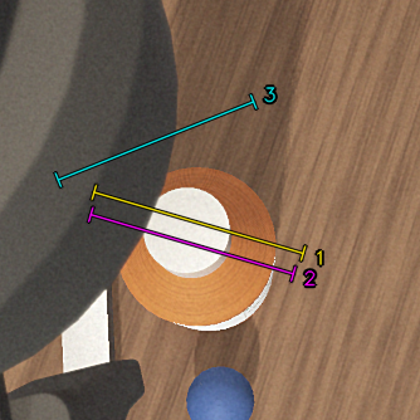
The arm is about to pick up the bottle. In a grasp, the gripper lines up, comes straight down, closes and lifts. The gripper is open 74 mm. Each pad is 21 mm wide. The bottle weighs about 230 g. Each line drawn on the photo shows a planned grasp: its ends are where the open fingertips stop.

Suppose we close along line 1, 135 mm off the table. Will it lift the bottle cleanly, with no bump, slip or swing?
Yes.
